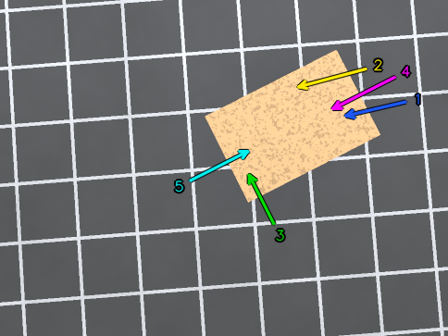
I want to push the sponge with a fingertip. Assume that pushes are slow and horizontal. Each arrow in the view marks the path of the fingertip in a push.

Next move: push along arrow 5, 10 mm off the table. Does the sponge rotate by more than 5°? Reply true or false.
false
